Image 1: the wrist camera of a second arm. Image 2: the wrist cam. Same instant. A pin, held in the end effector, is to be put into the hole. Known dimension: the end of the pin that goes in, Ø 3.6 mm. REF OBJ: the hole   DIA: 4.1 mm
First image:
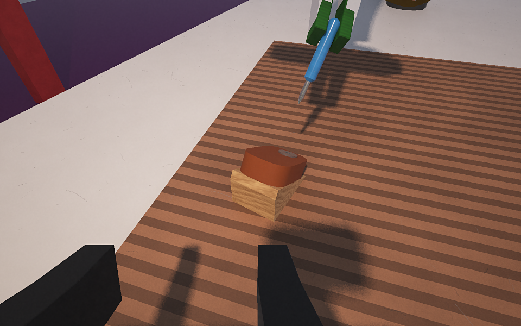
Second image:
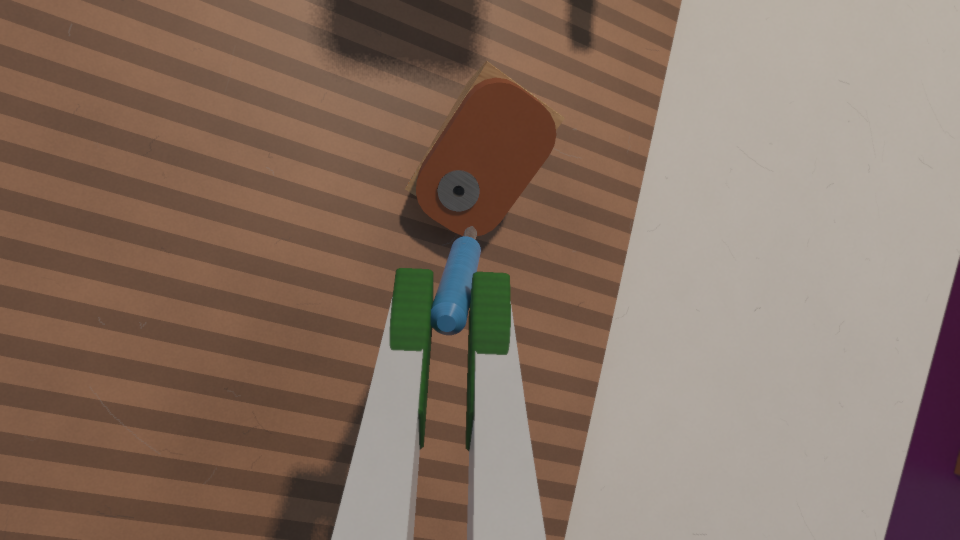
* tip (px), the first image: [298, 104]
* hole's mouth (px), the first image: [288, 153]
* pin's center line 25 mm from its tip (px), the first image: [313, 69]
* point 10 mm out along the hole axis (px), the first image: [292, 140]
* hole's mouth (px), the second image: [458, 191]
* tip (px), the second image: [472, 226]
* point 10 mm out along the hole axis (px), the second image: [458, 200]
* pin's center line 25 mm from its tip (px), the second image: [463, 260]
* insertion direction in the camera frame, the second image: [-0.04, -0.42, 0.91]
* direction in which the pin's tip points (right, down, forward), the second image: [0.08, -0.42, 0.91]
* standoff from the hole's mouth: 35 mm
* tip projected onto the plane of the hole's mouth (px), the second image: [469, 192]
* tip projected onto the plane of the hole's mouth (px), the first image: [283, 151]

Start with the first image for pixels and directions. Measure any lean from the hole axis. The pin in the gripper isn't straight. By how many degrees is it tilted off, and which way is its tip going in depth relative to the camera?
2°, tip toward the camera

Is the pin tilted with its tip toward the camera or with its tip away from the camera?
It's tilted 2° with its tip toward the camera.

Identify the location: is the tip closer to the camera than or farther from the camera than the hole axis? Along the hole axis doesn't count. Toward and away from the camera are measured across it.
closer

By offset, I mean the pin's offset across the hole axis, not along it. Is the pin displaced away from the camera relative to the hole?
No

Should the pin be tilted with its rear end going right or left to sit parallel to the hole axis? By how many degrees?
7° left

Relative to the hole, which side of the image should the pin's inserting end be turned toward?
Right

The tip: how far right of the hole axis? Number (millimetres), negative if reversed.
-4

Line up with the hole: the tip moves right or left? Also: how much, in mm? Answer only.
4 mm right
